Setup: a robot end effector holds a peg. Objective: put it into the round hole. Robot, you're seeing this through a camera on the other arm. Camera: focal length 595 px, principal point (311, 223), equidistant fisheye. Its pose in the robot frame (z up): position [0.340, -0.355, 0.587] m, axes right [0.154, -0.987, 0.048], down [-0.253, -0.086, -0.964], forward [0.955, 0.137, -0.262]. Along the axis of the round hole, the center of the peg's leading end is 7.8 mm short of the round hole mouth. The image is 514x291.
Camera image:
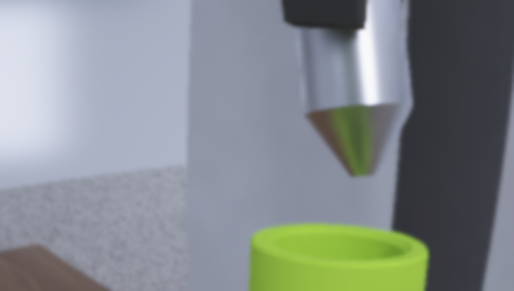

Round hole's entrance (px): (339, 241)
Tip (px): (363, 176)
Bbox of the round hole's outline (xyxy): [272, 227, 405, 257]
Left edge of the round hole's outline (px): (273, 236)
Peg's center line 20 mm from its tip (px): (352, 60)
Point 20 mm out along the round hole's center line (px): (348, 101)
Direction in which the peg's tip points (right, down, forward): [0.09, 0.99, 0.07]
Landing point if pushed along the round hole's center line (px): (360, 221)
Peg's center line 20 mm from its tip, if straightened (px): (371, 58)
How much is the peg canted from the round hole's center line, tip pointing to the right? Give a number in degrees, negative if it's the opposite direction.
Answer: 9
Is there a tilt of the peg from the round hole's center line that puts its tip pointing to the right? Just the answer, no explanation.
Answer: Yes
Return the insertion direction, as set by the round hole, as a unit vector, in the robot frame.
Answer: [-0.07, 0.00, -1.00]
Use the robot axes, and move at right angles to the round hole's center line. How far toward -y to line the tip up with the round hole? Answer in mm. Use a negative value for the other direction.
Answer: -1.9
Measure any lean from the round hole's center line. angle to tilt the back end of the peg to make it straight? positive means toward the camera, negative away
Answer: +6°
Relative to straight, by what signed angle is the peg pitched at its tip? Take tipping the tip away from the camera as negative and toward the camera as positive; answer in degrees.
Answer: +6°
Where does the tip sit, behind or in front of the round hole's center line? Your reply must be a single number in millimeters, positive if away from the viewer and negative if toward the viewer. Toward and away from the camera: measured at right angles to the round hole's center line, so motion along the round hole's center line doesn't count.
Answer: 16.5
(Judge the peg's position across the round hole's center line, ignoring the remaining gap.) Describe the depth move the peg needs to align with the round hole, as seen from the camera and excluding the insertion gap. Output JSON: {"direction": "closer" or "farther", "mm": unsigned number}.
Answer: {"direction": "closer", "mm": 16.5}
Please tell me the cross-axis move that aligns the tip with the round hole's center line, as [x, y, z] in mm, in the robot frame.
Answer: [-16.7, 1.9, 1.2]
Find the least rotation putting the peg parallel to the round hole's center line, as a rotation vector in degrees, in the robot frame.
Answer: [9, -6, -1]
